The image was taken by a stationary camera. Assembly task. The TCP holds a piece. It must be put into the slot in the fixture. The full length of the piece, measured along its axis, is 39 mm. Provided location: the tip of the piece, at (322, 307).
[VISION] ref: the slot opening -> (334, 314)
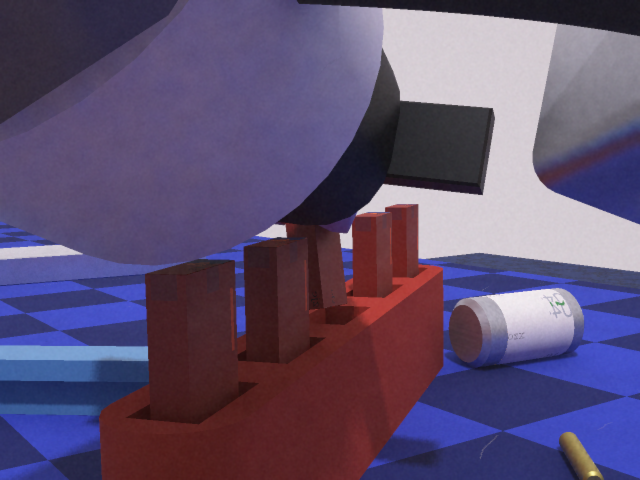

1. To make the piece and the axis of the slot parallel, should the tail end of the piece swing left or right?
Right

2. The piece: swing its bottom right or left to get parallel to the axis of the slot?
Left

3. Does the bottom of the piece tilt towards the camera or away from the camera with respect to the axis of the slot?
Towards

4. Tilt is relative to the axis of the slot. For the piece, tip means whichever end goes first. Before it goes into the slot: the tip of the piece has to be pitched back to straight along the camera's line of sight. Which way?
Away from the lens

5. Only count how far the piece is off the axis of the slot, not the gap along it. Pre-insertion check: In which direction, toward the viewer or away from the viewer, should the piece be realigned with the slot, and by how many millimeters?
Away from the viewer, 10.4 mm
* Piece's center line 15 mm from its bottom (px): (315, 242)
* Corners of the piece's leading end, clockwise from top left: (294, 311), (320, 306), (347, 303), (323, 308)
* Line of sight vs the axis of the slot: 79.2 deg
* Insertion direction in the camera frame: [0.02, 0.99, 0.10]
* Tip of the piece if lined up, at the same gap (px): (334, 299)
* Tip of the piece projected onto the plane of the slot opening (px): (322, 323)
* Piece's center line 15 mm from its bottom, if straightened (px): (320, 242)
